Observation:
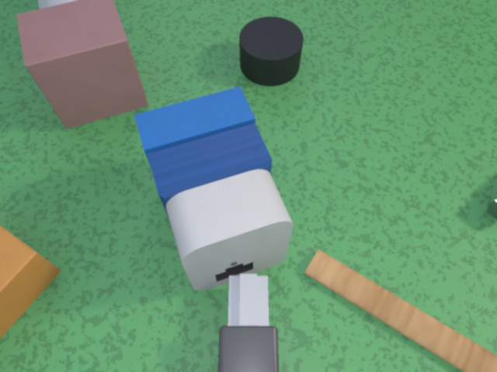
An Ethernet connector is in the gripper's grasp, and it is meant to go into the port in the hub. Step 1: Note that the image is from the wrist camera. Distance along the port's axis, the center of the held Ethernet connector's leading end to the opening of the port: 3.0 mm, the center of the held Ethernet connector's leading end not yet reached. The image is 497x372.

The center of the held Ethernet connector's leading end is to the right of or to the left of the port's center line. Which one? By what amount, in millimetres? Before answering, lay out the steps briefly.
Tip at [248, 278], port at [234, 272]
Gap along the axis ≈ 3.0 mm
Pushed straight in, it lands at [245, 269]
Its miss has a component of 10.7 px to the right
Scale that way ≈ 3.24 px/mm
Offset = 10.7 / 3.24 = 3.3 mm
Answer: Right, 3.3 mm
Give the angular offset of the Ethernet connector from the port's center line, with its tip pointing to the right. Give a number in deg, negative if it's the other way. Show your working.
Tip at [248, 278]
20 mm back along its center line: [248, 347]
If it were straight, that would be at [272, 343]
The difference has a component of 23.9 px to the left
At about 3.54 px/mm, that's 23.9 / 3.54 = 6.8 mm
Its rear end leans asin(6.8 / 20) = 20° that way, so its tip points to the right
Answer: 20
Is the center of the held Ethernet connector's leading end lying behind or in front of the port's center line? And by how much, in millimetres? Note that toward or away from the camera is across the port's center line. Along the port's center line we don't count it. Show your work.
Tip at [248, 278], port at [234, 272]
Gap along the axis ≈ 3.0 mm
Pushed straight in, it lands at [245, 269]
Its miss has a component of 1.4 px away from the viewer
Scale that way ≈ 0.95 px/mm
Offset = 1.4 / 0.95 = 1.5 mm
Answer: Behind, 1.5 mm
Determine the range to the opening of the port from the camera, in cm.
12.4 cm
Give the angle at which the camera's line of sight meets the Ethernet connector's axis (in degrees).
74°
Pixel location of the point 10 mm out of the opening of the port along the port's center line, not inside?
[245, 303]
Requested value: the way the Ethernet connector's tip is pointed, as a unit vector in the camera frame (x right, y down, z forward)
[0.00, -0.87, 0.49]
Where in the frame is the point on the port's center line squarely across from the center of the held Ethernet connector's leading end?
[237, 281]
